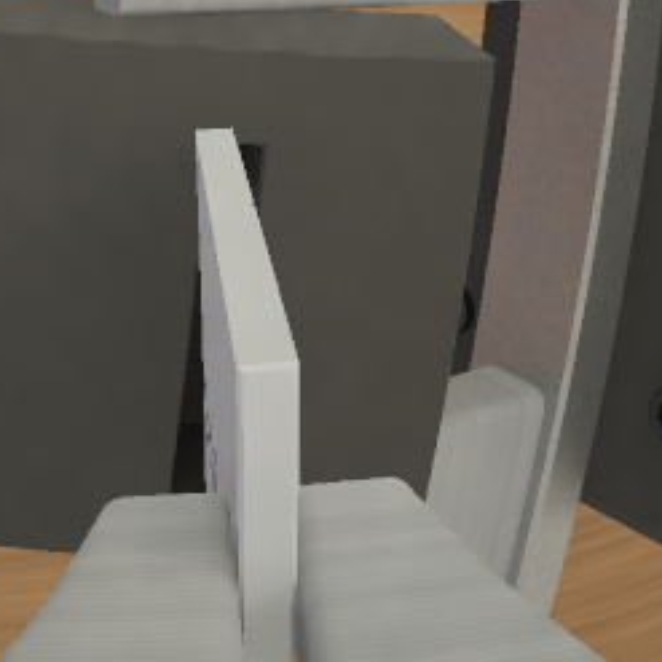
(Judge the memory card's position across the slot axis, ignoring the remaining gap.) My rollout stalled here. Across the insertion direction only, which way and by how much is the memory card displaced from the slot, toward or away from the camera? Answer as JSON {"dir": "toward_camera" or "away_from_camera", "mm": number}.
{"dir": "toward_camera", "mm": 2.0}
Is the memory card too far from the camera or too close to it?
Too close to the camera, by 2.0 mm.
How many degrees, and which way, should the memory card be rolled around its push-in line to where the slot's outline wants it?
8° clockwise.
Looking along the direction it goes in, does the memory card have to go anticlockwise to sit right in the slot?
No
